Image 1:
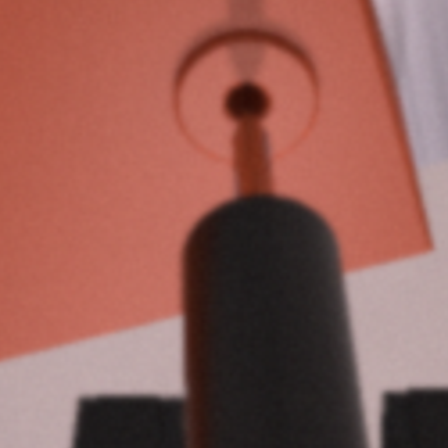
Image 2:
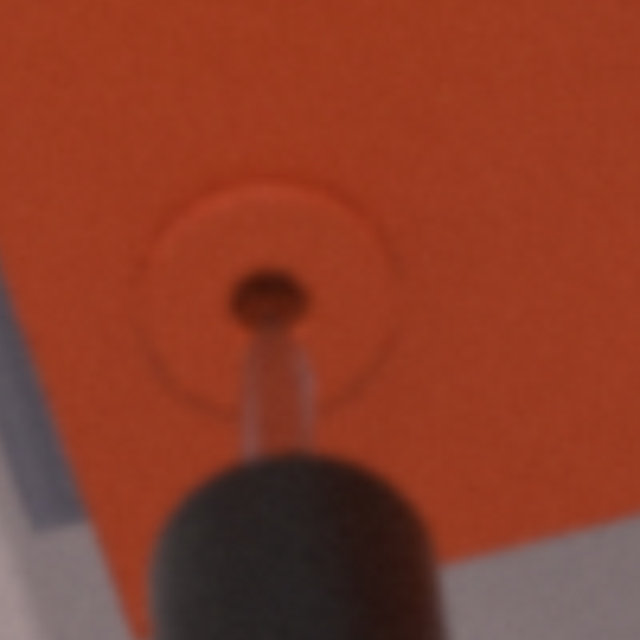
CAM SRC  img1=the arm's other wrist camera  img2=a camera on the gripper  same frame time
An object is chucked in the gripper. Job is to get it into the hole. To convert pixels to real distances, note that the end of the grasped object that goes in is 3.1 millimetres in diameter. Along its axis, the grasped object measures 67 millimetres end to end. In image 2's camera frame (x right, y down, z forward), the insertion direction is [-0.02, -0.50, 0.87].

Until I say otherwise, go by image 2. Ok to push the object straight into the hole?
Yes. It's lined up and straight, so push it straight in.
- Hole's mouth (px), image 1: (246, 103)
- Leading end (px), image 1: (247, 111)
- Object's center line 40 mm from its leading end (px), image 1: (273, 401)
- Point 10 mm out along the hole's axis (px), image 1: (252, 163)
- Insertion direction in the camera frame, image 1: [-0.02, -0.50, 0.87]
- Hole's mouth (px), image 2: (269, 308)
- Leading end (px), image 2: (269, 316)
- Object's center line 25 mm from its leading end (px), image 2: (295, 604)
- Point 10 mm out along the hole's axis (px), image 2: (279, 412)
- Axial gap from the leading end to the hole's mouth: 1.1 mm
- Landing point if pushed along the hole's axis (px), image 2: (268, 305)
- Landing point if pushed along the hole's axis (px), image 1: (247, 105)
